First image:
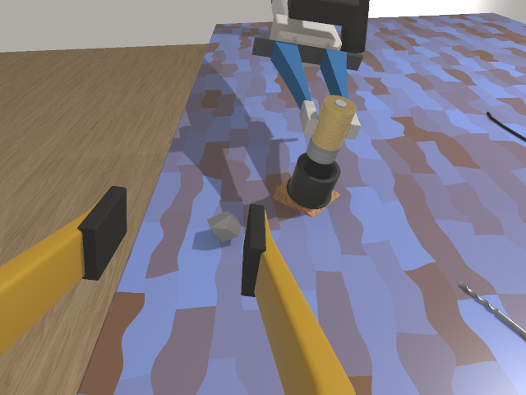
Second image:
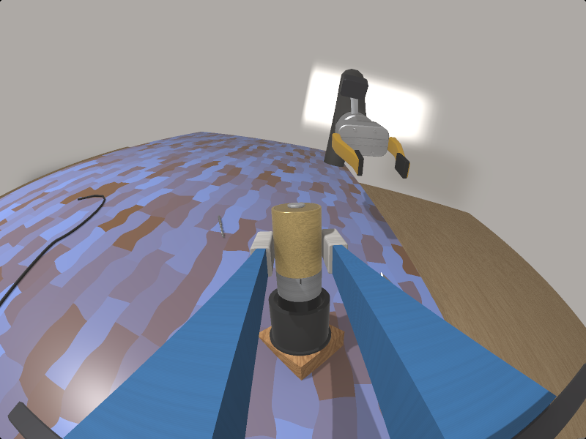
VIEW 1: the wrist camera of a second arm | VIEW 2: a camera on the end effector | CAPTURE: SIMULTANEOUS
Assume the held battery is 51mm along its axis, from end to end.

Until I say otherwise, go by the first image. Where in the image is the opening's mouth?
[319, 166]
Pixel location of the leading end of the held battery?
[320, 154]
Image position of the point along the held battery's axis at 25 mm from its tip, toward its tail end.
[330, 130]
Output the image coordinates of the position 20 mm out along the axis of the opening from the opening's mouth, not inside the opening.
[326, 148]
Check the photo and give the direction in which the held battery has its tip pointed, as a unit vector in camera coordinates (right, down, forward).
[-0.21, 0.68, 0.70]
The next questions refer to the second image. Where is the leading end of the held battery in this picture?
[299, 289]
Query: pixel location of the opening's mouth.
[299, 297]
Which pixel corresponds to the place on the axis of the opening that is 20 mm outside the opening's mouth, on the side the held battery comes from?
[298, 269]
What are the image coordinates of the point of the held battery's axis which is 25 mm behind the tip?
[298, 251]
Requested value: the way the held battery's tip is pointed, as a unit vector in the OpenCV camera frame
[0.04, 0.97, 0.25]
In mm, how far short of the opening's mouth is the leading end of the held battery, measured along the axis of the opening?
8.9 mm
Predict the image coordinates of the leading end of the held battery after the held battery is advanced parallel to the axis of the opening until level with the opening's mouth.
[299, 302]
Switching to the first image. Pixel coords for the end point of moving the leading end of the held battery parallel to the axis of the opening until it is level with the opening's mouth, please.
[317, 162]
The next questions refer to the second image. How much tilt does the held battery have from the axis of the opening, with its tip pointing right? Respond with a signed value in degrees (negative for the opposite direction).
0
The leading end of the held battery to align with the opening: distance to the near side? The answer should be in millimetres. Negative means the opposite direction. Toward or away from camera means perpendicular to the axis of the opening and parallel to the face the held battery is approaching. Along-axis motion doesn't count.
-5.5
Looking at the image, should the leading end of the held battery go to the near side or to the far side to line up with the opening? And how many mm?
5.5 mm to the far side
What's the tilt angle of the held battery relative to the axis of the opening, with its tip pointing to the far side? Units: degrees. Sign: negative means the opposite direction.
2
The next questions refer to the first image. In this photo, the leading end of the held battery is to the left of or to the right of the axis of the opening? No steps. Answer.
Left
